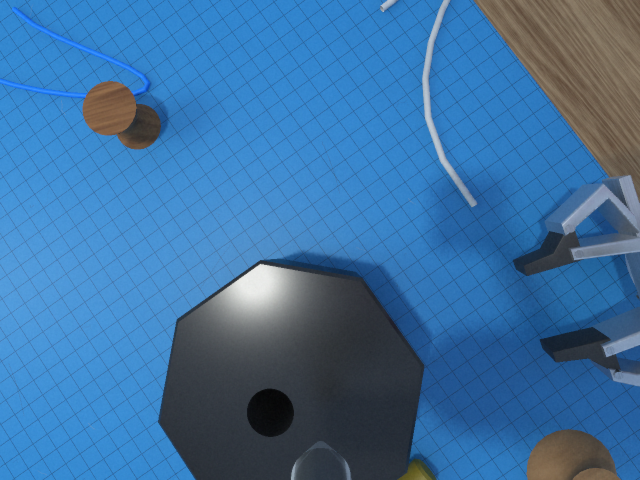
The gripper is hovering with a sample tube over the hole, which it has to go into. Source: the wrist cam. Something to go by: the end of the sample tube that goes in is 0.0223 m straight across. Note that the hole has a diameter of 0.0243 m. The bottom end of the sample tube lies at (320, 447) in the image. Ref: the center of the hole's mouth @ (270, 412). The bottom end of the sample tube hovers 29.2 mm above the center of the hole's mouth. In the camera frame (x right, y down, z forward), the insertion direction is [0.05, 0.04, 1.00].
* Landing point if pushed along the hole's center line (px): (323, 417)
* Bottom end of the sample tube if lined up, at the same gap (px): (258, 441)
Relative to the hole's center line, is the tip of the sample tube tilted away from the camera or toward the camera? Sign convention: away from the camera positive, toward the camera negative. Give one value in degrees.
-1
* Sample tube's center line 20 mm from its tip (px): (321, 477)
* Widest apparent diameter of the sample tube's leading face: 13 px
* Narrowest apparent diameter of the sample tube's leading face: 13 px
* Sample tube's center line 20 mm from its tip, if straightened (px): (318, 475)
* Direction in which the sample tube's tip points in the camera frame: [0.00, 0.00, 1.00]
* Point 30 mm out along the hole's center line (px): (257, 442)
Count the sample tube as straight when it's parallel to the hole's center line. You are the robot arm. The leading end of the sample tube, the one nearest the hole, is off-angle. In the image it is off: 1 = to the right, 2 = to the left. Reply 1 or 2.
2
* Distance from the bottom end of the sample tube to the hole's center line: 27.2 mm
